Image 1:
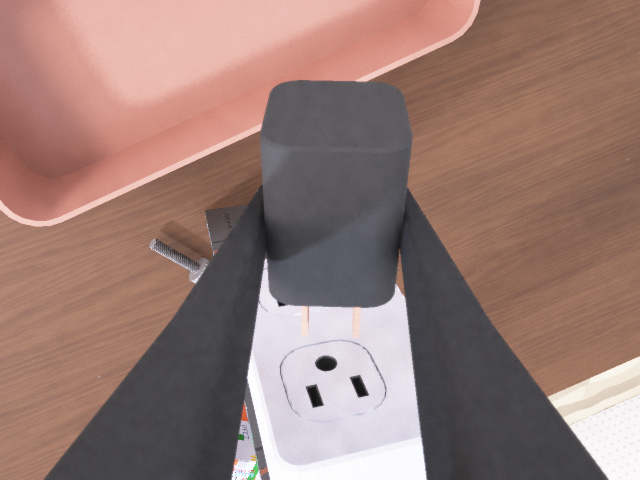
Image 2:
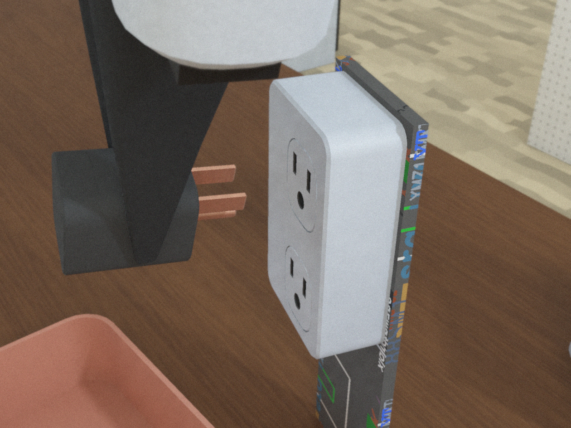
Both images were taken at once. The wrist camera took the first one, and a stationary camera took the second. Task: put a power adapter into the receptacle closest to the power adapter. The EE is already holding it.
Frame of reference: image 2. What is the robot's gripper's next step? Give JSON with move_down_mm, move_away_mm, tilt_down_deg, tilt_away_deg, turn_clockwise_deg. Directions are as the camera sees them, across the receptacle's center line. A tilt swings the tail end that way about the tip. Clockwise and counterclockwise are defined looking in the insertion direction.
{"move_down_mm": -0.3, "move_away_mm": 0.0, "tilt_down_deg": 4, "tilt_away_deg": 3, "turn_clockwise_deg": -17}
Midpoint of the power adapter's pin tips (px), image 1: [330, 314]
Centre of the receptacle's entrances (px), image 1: [331, 377]
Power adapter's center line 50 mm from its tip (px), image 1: [335, 142]
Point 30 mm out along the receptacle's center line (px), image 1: [331, 292]
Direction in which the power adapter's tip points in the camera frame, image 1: [-0.01, 0.80, 0.60]
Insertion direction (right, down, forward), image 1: [0.01, 0.85, 0.52]
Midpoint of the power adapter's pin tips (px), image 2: [237, 197]
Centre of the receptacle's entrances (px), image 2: [301, 185]
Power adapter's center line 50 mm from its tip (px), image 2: [81, 212]
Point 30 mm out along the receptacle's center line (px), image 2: [215, 200]
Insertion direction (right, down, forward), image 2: [0.94, -0.17, 0.30]
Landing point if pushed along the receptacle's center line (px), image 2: [301, 186]
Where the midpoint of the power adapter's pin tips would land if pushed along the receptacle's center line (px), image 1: [331, 377]
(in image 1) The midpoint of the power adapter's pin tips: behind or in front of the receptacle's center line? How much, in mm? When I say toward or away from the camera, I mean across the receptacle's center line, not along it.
0 mm
